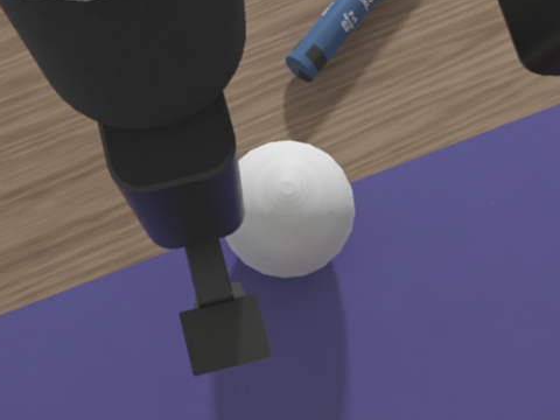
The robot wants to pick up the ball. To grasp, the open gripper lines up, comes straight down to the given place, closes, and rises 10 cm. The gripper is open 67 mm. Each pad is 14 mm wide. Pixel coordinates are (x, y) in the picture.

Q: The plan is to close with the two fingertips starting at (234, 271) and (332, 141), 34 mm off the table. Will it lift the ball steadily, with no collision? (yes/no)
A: yes
